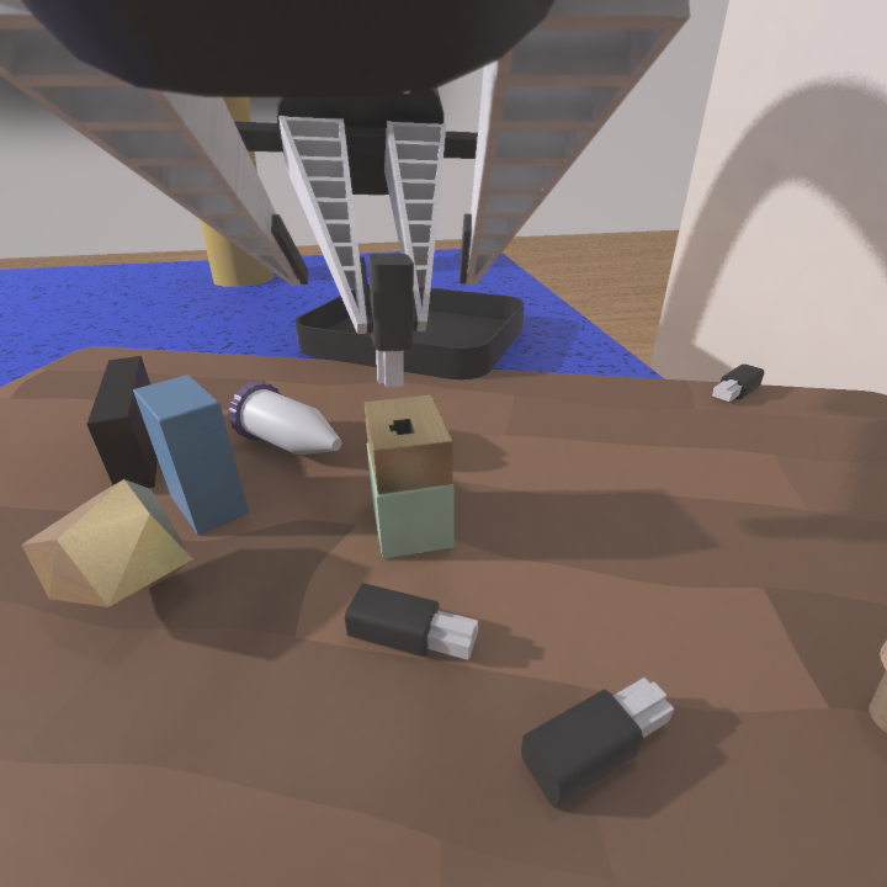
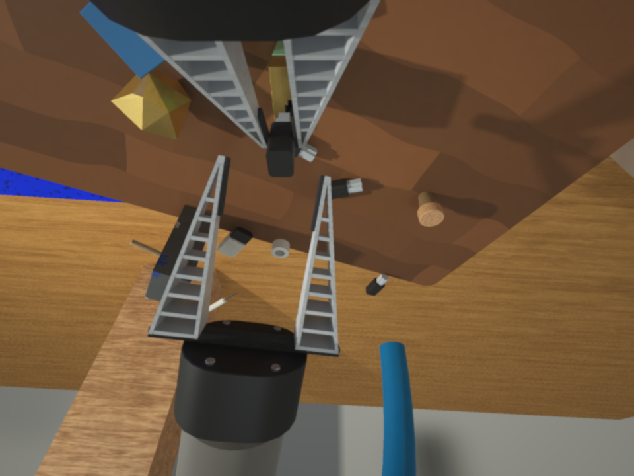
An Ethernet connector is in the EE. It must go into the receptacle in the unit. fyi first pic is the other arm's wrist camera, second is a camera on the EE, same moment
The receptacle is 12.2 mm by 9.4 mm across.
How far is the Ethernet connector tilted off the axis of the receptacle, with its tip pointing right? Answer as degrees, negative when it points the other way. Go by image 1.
-3
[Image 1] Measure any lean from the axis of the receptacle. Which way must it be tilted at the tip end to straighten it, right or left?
right
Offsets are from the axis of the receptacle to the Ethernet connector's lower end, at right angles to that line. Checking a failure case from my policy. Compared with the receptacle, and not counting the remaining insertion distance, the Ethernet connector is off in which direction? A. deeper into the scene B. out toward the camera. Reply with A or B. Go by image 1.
A
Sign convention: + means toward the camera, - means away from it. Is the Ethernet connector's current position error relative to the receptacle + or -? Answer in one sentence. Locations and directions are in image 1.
The error is -.
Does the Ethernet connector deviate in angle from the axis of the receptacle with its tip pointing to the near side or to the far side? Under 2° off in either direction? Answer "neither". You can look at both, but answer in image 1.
neither
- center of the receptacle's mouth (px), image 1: (403, 426)
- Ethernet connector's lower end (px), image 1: (392, 380)
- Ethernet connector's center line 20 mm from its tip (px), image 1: (391, 329)
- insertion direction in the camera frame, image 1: [0.01, 0.85, 0.53]
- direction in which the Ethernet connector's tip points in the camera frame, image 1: [-0.04, 0.85, 0.53]
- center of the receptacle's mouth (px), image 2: (293, 109)
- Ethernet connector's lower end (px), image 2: (285, 121)
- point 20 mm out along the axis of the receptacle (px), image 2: (290, 124)
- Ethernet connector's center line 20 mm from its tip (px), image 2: (283, 139)
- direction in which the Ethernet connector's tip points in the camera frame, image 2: [-0.01, -0.76, 0.65]
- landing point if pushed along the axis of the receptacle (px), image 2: (288, 106)
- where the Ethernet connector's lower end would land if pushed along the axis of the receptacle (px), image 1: (395, 425)
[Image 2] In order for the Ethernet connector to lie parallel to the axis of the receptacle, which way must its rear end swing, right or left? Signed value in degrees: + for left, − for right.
3
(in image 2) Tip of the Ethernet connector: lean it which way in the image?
Right
